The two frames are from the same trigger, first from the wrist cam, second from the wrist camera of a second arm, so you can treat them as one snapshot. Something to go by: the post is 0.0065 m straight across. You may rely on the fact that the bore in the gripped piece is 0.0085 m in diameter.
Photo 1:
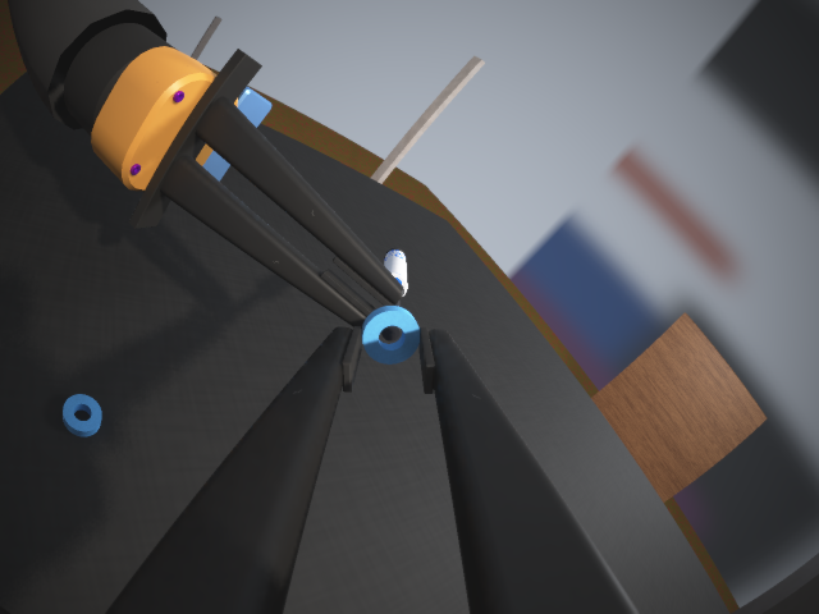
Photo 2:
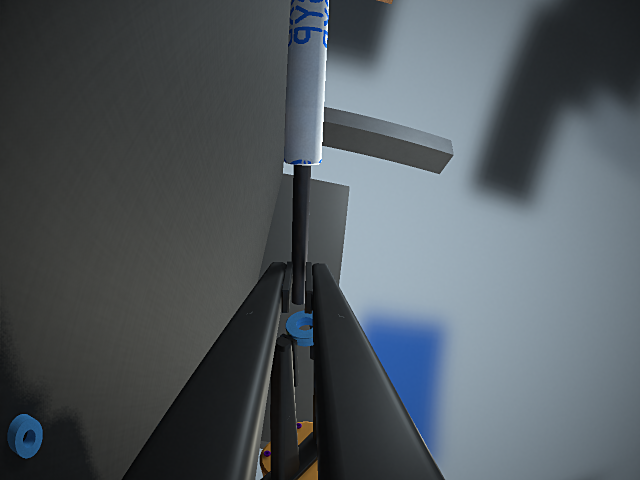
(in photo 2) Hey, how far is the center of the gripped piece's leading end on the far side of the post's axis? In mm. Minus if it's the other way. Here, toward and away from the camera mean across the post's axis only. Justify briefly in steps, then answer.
Photo 2: leading end at [305, 323], post at [298, 300]
Photo 1: leading end at [389, 331], post at [390, 332]
Let g be the gap along the axis, d the offset away from photo 2's camera, and s the offset to the right in photo 2
s ≈ 3.3 mm
In photo 2 it looks 10.3 mm out along the axis: 0.84 g - 0.55 d + 0.01 s = 10.3
In photo 1 it looks -0.2 mm out along the axis: 0.38 g + 0.55 d - 0.74 s = -0.2
Solving: g = 10.3 mm, d = -3.0 mm
=> -3.0
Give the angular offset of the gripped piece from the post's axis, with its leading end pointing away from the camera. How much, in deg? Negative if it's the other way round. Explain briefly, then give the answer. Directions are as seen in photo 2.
Leading end at [305, 323]
10 mm back along its center line: [307, 338]
If it were straight, that would be at [305, 340]
The difference has a component of 1.8 px further from the camera
At about 1.36 px/mm, that's 1.8 / 1.36 = 1.3 mm
Its tail end leans asin(1.3 / 10) = 7° that way, so its leading end points nearer to the camera
=> -7
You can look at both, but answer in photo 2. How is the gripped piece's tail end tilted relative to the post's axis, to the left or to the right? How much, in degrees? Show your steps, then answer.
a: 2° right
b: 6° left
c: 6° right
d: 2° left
Leading end at [305, 323]
10 mm back along its center line: [307, 338]
If it were straight, that would be at [305, 340]
The difference has a component of 2.2 px to the right
At about 2.13 px/mm, that's 2.2 / 2.13 = 1.0 mm
Its tail end leans asin(1.0 / 10) = 6° that way, so its leading end points to the left
=> c
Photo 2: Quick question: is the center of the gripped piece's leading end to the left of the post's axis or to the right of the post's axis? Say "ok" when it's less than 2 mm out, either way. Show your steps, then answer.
Leading end at [305, 323], post at [298, 300]
Gap along the axis ≈ 10.3 mm
Pushed straight on, it lands at [306, 304]
Its miss has a component of 7.7 px to the right
Scale that way ≈ 2.29 px/mm
Offset = 7.7 / 2.29 = 3.4 mm
=> right
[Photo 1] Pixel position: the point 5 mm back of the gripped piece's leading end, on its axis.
[391, 338]
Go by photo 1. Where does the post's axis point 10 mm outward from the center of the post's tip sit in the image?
[390, 344]
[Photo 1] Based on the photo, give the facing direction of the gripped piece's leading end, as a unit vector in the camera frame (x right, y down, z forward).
[-0.18, -0.34, 0.92]
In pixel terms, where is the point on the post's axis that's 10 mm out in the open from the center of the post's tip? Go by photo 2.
[298, 318]
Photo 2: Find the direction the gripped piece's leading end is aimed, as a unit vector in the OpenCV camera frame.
[-0.05, -0.86, -0.51]
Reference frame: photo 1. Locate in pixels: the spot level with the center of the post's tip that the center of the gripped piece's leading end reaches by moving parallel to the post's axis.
[390, 320]
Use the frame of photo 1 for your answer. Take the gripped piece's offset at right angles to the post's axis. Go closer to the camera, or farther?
Farther.
